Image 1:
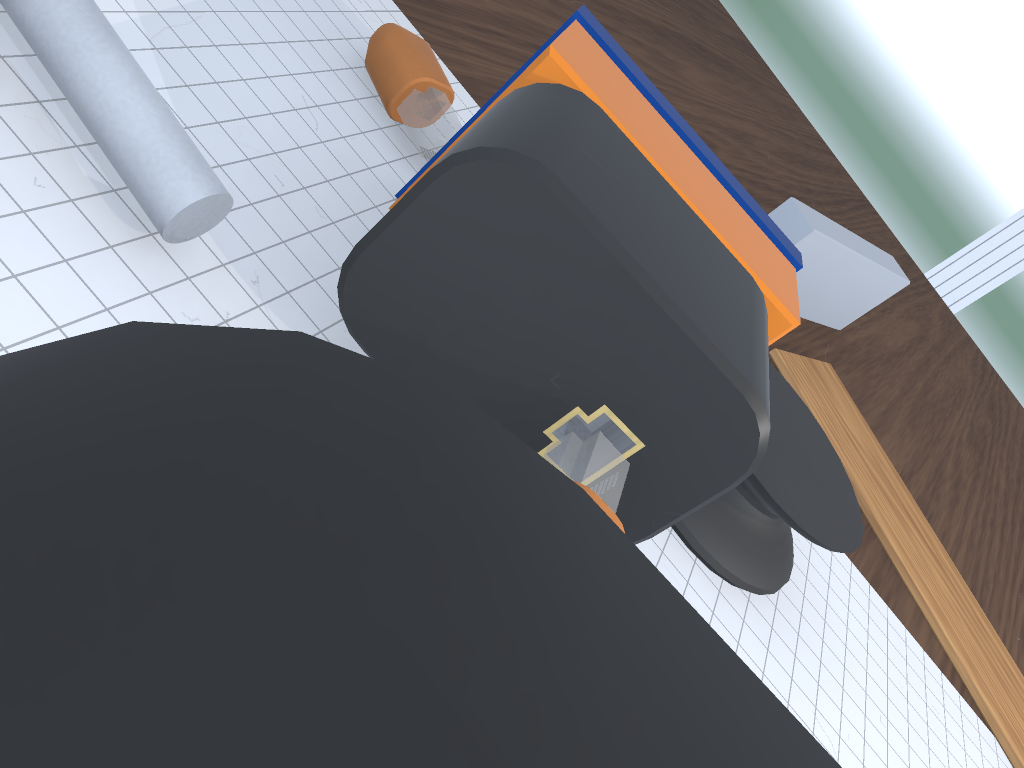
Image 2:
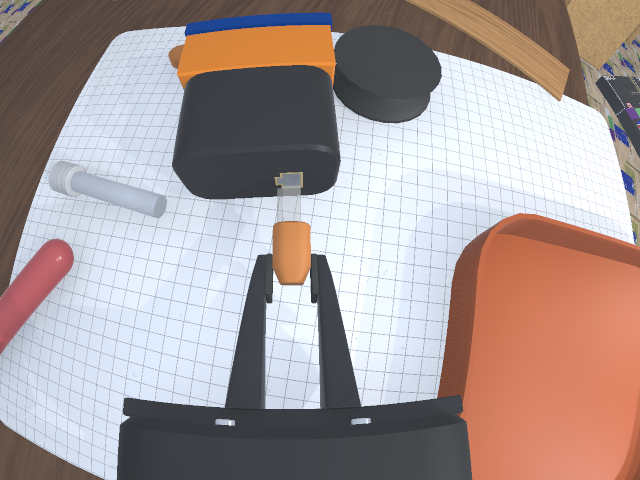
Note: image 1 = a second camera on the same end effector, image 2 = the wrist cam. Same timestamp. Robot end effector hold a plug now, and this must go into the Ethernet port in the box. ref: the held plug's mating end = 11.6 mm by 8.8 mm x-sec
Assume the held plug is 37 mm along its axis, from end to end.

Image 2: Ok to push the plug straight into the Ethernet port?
No. Swing the plug's back end 2° towards the camera, pivoting on its tip. Then guide it straight in.
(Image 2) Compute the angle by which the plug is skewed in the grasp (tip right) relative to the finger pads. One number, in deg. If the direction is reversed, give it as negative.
0
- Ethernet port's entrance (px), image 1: (590, 449)
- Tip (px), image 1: (585, 465)
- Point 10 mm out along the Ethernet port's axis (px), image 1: (579, 488)
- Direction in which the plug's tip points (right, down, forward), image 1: [0.27, -0.48, 0.84]
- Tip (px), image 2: (291, 190)
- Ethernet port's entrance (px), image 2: (291, 180)
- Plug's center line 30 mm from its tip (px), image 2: (291, 265)
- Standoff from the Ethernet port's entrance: 4.4 mm
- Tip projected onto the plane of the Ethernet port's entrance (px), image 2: (291, 180)
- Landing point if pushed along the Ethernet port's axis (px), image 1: (589, 448)
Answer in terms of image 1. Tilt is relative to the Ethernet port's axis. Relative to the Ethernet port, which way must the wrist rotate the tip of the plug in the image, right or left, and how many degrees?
Left, 3 degrees
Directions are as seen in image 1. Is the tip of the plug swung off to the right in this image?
Yes.
